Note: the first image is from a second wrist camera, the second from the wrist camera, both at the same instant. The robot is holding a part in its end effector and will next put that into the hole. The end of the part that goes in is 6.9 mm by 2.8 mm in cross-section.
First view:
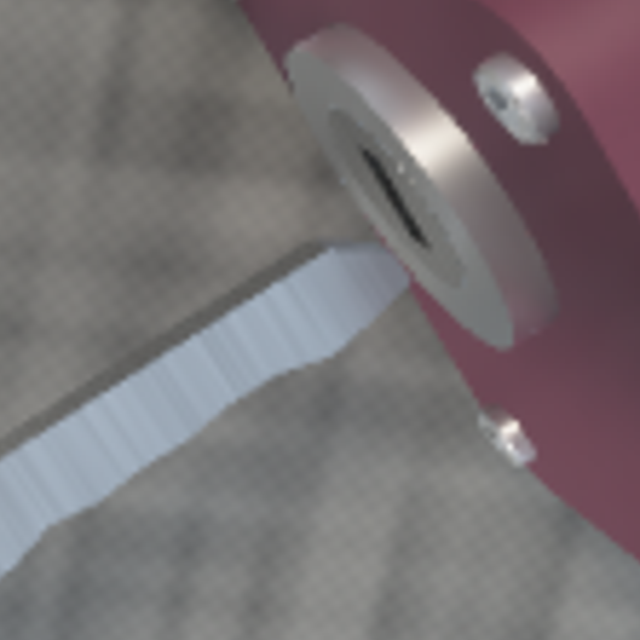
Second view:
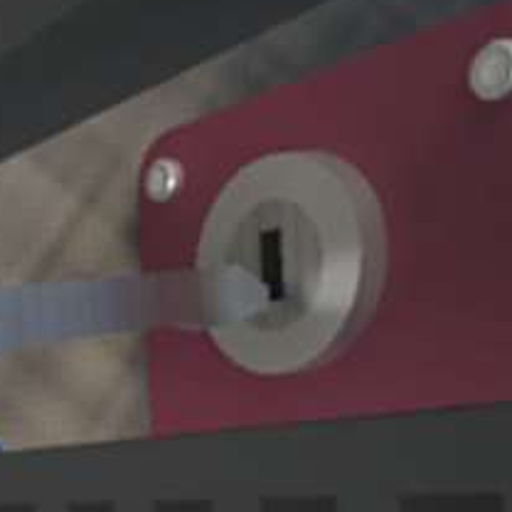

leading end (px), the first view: (393, 261)
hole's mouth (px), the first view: (395, 197)
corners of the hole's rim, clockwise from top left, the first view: (356, 144), (377, 156), (434, 252), (412, 237)
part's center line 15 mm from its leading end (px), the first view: (177, 398)
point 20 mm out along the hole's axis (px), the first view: (103, 376)
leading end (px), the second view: (257, 299)
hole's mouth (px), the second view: (271, 265)
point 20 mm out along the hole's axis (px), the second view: (87, 282)
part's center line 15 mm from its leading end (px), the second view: (122, 313)
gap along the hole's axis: 2.1 mm
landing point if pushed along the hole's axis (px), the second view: (276, 298)
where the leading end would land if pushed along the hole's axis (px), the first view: (423, 242)

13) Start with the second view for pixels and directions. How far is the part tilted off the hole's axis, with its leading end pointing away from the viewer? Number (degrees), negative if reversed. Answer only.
2

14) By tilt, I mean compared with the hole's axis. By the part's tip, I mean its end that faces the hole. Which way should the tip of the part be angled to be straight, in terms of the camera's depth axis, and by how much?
Toward the camera, 2°

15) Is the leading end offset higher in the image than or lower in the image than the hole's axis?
lower

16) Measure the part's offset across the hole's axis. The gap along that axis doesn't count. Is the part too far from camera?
No

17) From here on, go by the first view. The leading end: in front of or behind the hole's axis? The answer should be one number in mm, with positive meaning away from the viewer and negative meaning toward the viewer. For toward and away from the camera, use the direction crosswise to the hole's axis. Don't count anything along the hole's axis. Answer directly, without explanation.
1.1

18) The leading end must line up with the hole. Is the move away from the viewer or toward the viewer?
toward
